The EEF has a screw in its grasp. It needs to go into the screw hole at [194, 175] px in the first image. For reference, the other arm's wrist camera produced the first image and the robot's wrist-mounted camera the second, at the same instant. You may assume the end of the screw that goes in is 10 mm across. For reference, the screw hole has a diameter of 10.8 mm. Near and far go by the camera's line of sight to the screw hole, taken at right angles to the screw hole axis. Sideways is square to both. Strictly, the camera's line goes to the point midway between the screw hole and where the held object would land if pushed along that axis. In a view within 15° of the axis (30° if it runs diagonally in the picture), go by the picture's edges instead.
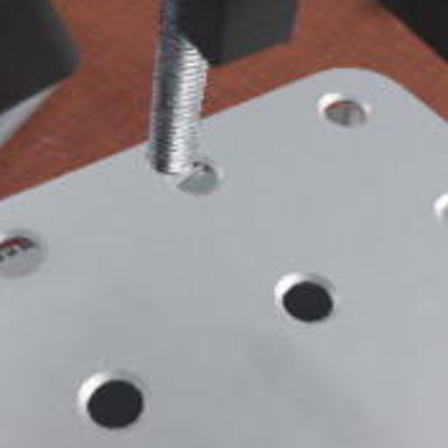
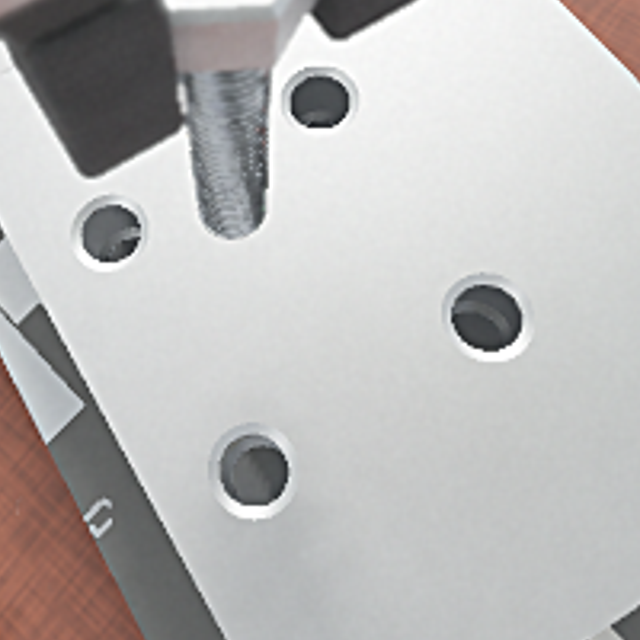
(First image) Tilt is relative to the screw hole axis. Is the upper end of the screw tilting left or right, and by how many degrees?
Right, 3 degrees
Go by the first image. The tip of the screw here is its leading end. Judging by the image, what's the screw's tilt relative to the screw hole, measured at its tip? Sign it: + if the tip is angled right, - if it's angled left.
-3°
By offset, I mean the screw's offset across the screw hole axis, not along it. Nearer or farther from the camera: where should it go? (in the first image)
farther
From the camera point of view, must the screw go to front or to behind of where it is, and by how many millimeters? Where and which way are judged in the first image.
To behind, 24.5 mm
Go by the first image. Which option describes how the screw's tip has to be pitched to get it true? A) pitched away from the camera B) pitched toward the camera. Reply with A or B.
B
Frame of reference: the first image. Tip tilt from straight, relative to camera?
5° away from the camera.
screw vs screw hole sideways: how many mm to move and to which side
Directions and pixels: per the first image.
5.3 mm, right
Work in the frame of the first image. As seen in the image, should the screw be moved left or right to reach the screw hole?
Right
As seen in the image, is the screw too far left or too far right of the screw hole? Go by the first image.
Too far left
